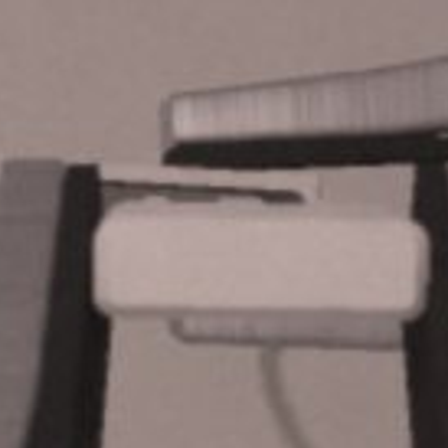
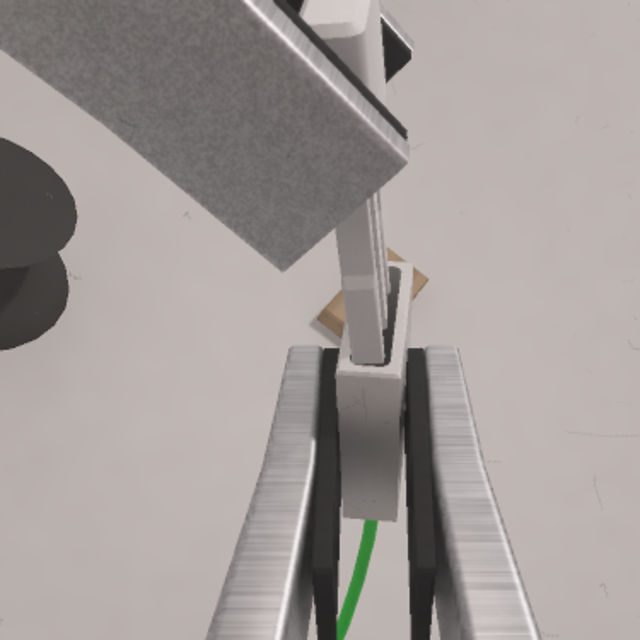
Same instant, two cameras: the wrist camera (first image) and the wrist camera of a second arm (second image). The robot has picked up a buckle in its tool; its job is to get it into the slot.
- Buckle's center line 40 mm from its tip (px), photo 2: [338, 10]
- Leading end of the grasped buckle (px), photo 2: [372, 323]
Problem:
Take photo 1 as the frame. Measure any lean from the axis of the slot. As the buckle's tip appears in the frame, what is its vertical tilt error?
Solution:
Tip tilted up
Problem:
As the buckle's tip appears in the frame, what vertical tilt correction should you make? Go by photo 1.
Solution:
Tip tilted down
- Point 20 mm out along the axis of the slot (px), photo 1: [228, 212]
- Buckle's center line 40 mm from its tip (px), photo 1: [261, 267]
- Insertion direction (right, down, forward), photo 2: [0.00, 0.67, 0.74]
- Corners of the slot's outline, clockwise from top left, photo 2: [365, 264], [402, 267], [389, 367], [348, 364]
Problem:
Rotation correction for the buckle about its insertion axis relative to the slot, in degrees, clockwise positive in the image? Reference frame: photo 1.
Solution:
+3
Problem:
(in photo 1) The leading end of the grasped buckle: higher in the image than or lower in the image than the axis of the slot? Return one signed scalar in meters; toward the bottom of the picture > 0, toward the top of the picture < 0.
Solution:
0.0005
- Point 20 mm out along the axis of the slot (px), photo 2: [376, 188]
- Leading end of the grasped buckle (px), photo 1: [238, 218]
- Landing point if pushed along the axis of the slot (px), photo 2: [372, 331]
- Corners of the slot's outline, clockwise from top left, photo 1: [88, 178], [306, 191], [303, 247], [85, 236]
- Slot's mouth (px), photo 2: [376, 313]
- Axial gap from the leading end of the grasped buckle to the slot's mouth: 0.0015 m
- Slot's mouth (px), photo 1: [197, 213]
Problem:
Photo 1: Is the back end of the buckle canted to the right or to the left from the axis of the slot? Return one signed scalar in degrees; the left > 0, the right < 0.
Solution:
7
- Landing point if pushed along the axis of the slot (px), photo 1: [236, 218]
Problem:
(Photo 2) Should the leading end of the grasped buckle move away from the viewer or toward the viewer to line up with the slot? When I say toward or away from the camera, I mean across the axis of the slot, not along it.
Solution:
Away
